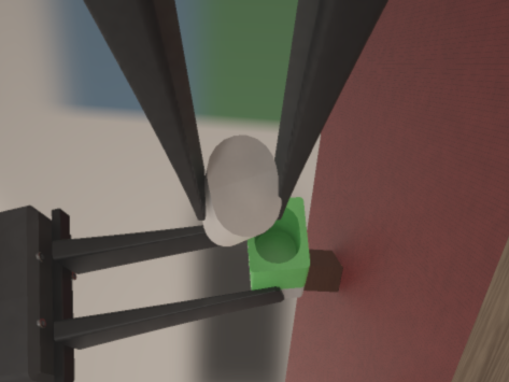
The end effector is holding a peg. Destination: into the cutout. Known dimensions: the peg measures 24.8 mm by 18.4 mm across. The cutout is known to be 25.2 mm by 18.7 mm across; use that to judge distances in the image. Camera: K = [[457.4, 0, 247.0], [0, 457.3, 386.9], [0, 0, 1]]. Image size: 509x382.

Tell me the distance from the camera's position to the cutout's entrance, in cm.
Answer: 19.7 cm
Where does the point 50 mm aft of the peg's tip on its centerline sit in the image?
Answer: x=238, y=195
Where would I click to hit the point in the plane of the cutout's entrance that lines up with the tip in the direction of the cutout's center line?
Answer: x=225, y=221
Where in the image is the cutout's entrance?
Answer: x=277, y=234
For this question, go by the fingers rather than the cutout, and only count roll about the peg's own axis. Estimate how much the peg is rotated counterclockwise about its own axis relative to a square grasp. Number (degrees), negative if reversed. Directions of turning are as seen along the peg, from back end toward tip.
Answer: 11
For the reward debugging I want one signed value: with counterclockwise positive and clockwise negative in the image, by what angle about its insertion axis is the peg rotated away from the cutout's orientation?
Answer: 8°
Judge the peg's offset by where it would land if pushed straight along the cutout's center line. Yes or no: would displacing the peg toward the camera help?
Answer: Yes
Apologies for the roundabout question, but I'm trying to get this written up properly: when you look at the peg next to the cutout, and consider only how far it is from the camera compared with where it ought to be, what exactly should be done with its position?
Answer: Move it closer to the camera
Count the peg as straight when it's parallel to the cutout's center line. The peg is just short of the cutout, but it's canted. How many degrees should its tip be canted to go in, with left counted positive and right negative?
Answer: -8°
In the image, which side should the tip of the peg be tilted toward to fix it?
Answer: Right
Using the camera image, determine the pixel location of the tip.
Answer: x=224, y=214
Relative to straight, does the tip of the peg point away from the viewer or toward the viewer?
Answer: away
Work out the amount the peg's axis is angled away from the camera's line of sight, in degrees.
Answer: 7 deg
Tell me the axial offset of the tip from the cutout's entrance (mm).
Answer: 6 mm
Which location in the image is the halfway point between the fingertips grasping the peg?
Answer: x=239, y=196
